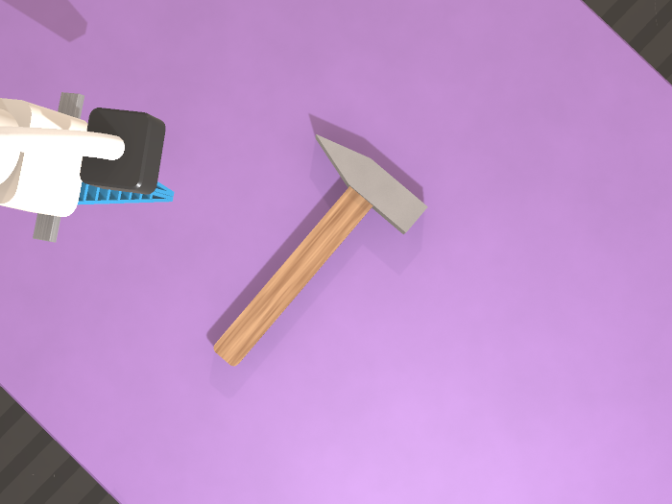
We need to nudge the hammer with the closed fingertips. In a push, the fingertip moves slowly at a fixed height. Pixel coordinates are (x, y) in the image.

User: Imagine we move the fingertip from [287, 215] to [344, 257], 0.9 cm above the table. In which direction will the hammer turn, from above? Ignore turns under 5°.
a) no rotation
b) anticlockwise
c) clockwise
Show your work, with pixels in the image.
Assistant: In the image, it goes mostly right.
The center of mass is at [367, 195].
The push's line passes below the center of mass.
Pushing right, below the center of mass, turns it counterclockwise.
Answer: b
